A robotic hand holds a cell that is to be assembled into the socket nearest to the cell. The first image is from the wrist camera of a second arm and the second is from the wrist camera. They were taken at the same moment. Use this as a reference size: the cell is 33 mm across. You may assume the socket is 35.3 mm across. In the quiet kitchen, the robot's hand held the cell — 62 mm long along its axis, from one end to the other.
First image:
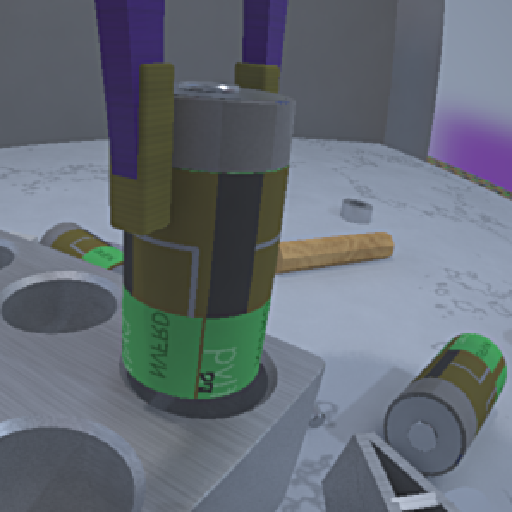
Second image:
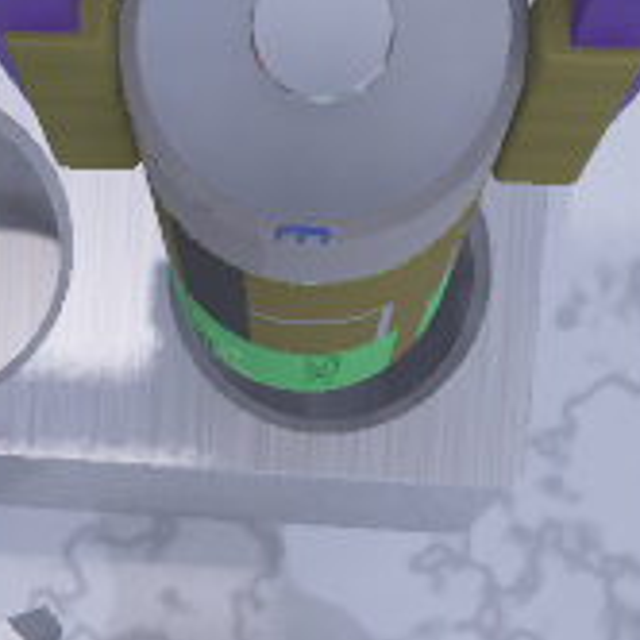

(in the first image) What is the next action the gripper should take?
Shift the cell 2 mm to the right and 1 mm away from the viewer. Then push it straight in.
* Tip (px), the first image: x=190, y=356
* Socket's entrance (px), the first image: x=198, y=365
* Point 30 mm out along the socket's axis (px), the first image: x=210, y=252
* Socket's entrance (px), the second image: x=328, y=270
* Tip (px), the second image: x=310, y=251
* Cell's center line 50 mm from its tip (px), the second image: x=319, y=86
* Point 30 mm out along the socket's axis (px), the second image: x=337, y=189
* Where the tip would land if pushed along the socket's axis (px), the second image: x=309, y=260
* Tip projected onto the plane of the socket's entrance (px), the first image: x=189, y=368
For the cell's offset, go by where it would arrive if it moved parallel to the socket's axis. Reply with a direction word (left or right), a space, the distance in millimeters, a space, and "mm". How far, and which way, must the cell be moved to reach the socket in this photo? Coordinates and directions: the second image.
right 2 mm
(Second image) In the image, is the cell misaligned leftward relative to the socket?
Yes
